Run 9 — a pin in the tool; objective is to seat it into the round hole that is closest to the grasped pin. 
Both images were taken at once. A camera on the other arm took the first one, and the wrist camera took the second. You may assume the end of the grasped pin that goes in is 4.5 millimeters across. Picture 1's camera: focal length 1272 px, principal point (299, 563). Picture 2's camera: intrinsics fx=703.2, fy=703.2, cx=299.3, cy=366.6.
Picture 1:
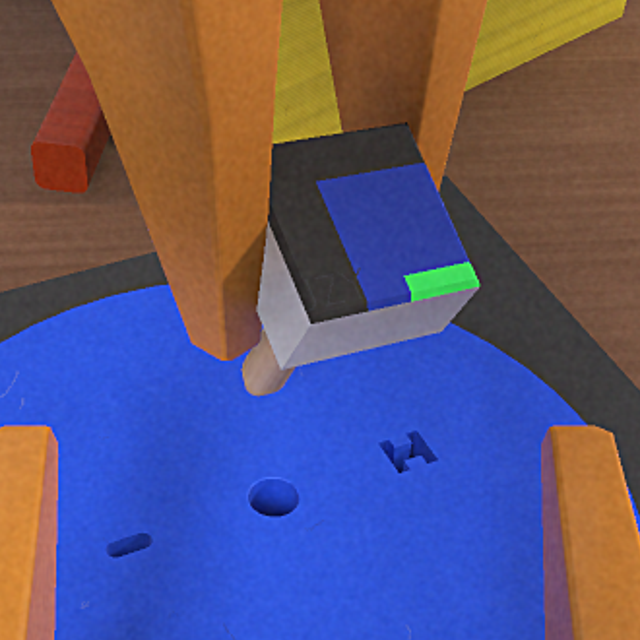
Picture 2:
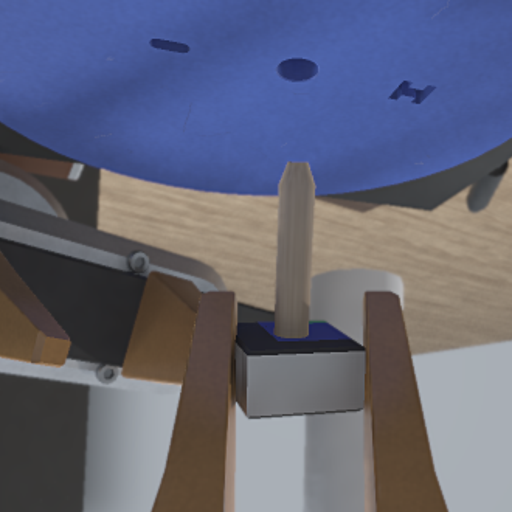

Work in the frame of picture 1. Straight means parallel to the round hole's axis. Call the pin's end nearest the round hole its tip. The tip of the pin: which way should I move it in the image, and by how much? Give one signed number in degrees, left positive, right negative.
-15.4°

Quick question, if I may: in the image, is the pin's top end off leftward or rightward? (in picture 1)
It is off 15.4° rightward.

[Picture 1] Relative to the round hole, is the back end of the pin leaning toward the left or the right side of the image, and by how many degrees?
Toward the right side, 15.4 degrees

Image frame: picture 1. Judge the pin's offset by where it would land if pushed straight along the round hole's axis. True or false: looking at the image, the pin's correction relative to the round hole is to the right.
True

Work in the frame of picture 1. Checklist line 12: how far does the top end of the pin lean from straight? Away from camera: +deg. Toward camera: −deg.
-18.7°

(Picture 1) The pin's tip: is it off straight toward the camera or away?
Away, by 18.7°.

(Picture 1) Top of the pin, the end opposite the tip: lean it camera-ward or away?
Away

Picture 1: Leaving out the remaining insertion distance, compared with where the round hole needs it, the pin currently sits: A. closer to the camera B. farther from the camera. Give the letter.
B
